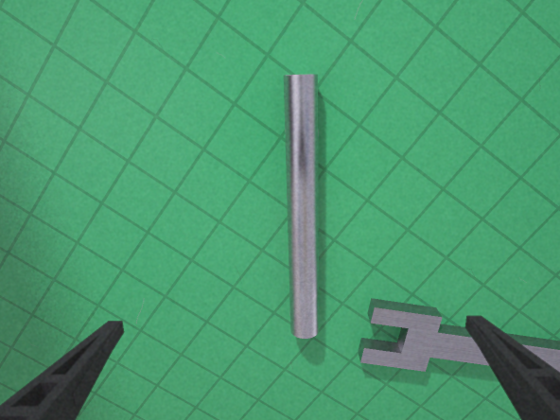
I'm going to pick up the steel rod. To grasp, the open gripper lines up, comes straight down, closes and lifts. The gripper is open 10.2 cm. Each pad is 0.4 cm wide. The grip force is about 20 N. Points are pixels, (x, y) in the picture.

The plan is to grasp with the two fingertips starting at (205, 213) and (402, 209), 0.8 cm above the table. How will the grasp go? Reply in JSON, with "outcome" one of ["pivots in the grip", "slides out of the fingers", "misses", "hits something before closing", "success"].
{"outcome": "success"}
